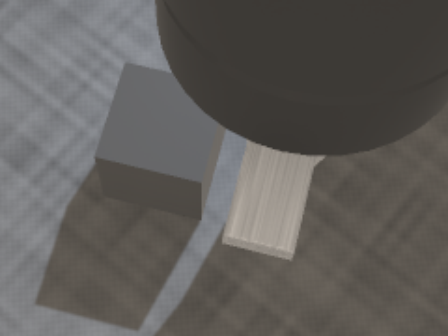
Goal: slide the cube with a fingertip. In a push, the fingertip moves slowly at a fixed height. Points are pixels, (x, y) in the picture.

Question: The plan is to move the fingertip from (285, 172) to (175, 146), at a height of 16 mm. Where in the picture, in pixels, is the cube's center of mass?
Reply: (164, 143)

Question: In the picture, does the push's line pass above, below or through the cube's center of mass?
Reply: Through it

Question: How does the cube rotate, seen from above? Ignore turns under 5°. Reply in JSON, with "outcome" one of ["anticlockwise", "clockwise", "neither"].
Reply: {"outcome": "neither"}
